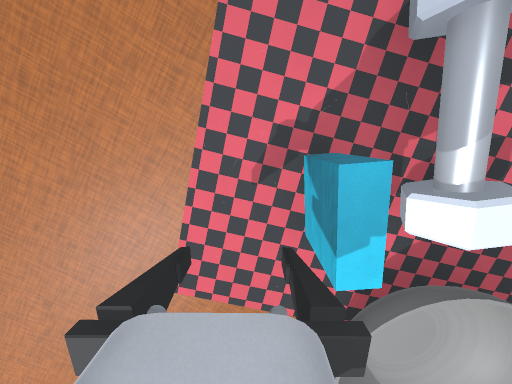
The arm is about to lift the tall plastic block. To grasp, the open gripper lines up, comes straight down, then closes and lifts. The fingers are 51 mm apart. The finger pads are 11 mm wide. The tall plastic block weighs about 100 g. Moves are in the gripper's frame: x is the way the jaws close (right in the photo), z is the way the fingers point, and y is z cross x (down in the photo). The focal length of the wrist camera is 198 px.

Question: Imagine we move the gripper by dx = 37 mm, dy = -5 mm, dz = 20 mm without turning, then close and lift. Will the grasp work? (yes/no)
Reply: no

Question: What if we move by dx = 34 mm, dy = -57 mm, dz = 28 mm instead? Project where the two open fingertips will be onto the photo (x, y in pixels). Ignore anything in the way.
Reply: [252, 150] and [333, 151]

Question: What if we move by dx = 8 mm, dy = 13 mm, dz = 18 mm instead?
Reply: [212, 257] and [289, 258]
